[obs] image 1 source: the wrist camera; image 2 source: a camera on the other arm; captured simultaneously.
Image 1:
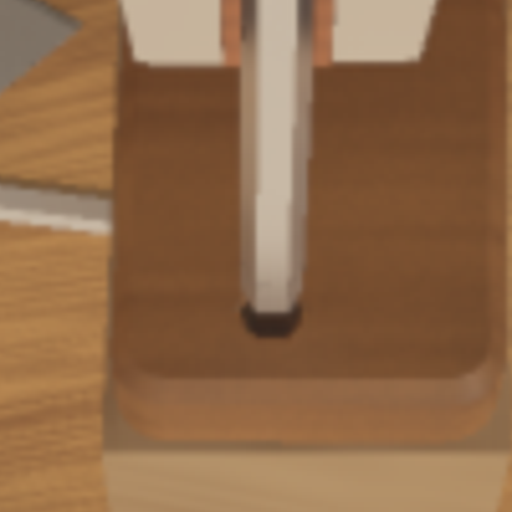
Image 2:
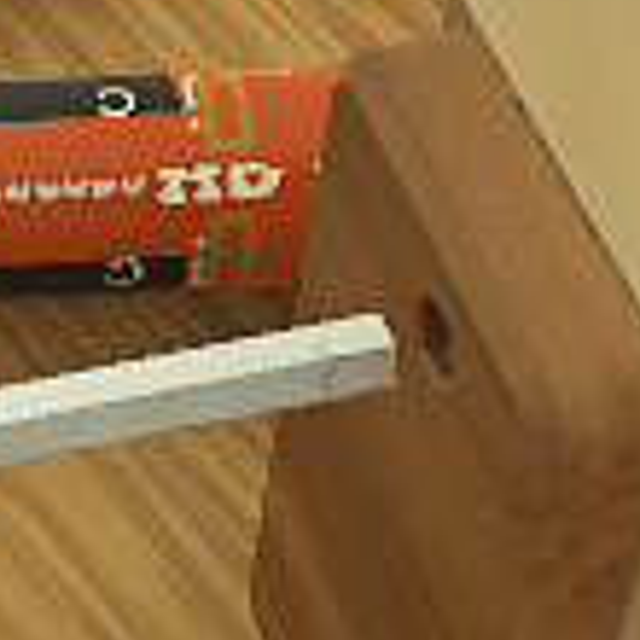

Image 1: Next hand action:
It's lined up and straight, so slide it straight in.
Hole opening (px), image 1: (271, 309)
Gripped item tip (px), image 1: (272, 291)
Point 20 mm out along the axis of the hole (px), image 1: (274, 171)
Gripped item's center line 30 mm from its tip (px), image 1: (276, 62)
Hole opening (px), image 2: (432, 341)
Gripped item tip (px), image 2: (386, 351)
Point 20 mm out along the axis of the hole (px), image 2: (111, 406)
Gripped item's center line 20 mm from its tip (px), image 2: (63, 416)
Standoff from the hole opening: 3 mm
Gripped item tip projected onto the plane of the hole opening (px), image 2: (432, 341)
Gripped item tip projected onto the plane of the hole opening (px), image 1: (271, 309)
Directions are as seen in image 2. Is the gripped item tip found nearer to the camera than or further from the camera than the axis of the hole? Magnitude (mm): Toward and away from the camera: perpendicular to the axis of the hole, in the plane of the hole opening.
0 mm
